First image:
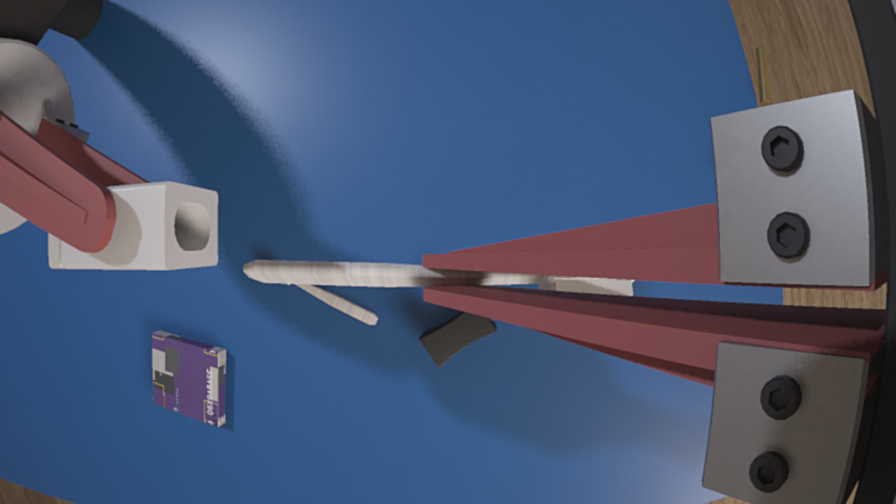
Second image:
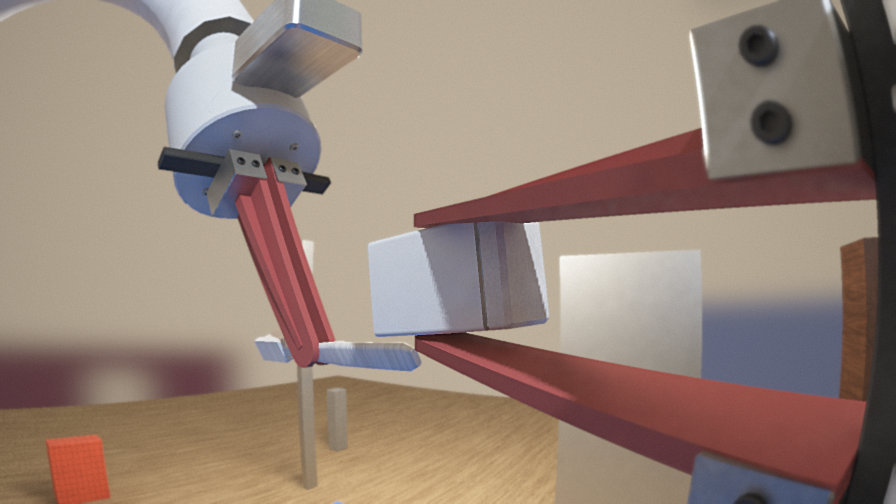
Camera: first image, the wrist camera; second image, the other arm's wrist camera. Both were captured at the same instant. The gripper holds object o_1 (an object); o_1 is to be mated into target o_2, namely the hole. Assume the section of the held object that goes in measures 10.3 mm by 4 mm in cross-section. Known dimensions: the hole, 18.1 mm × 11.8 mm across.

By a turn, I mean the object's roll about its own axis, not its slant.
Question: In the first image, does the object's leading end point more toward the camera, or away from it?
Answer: Away
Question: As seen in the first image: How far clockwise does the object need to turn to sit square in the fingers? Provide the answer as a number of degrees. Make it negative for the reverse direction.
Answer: -24.9
